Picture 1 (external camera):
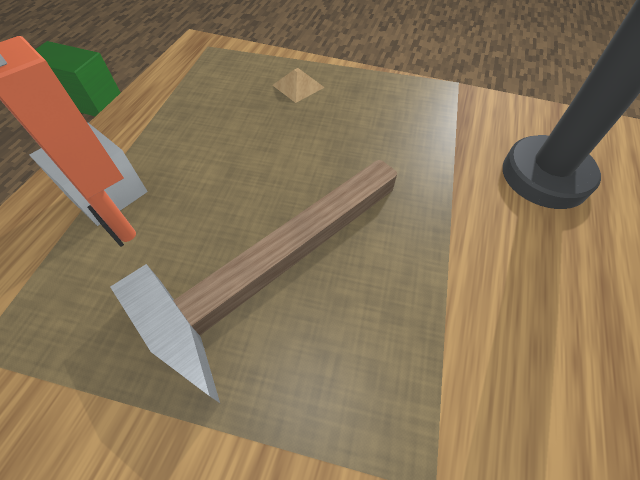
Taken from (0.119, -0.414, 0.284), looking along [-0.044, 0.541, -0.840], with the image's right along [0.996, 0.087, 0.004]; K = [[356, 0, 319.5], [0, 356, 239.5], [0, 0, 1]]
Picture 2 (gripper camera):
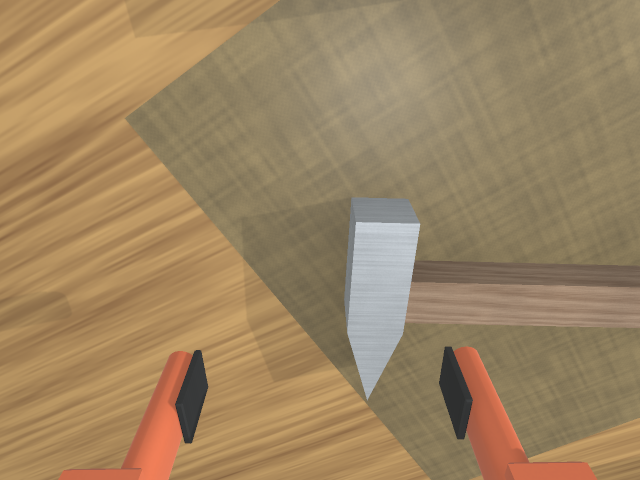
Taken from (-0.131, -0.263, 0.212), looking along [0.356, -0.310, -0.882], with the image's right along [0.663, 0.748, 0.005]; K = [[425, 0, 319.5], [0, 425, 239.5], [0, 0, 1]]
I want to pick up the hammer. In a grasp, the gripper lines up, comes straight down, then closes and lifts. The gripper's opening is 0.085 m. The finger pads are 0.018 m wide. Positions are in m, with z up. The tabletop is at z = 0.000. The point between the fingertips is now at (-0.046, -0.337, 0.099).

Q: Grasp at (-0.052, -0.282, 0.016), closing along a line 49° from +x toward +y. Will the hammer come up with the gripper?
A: No.
